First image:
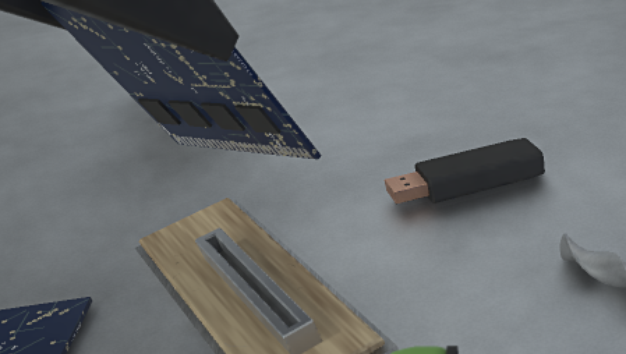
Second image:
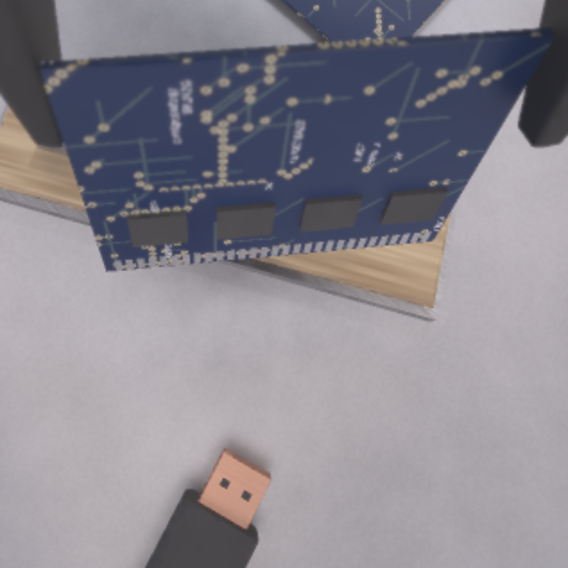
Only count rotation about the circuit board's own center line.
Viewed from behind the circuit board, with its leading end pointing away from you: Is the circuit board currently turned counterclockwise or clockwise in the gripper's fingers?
counterclockwise
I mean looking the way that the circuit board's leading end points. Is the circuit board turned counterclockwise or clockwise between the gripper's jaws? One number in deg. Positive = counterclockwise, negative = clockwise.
6
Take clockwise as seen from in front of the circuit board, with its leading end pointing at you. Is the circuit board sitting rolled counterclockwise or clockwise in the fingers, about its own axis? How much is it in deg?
6° clockwise
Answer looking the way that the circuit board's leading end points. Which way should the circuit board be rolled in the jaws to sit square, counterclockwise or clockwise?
clockwise
